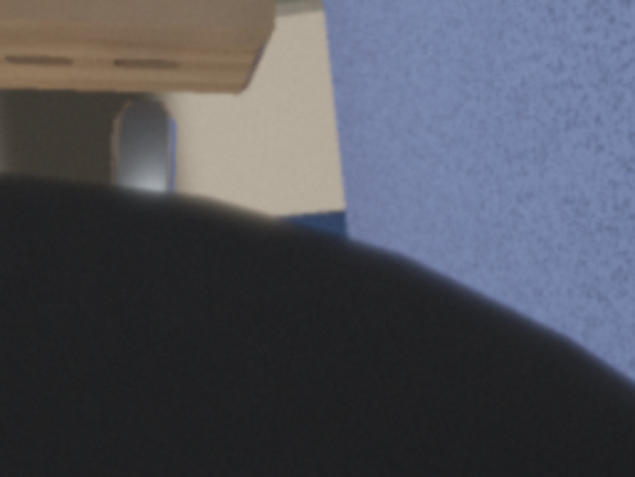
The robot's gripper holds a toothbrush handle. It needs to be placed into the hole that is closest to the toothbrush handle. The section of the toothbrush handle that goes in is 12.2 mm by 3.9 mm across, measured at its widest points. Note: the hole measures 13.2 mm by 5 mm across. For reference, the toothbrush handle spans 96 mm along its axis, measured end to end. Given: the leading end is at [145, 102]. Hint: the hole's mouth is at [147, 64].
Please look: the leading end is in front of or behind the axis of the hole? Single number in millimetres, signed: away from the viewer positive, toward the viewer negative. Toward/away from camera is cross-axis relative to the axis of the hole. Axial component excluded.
0.0
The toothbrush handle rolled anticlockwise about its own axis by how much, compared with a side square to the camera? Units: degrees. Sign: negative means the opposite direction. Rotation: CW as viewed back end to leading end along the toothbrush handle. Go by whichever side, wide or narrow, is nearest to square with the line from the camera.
3
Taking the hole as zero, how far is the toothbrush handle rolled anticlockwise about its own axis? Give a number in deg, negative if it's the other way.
0
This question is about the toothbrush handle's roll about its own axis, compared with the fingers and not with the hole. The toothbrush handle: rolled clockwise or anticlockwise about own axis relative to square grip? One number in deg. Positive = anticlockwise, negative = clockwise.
0
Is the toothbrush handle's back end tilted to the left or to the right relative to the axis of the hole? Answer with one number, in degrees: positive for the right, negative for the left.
0
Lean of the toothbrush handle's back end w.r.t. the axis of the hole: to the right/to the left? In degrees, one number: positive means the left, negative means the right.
0
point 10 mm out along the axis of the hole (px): [145, 113]
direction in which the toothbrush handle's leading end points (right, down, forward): [0.03, -0.99, 0.15]
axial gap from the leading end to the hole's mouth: 7.9 mm
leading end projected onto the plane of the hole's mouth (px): [147, 64]
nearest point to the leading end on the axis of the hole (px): [145, 102]
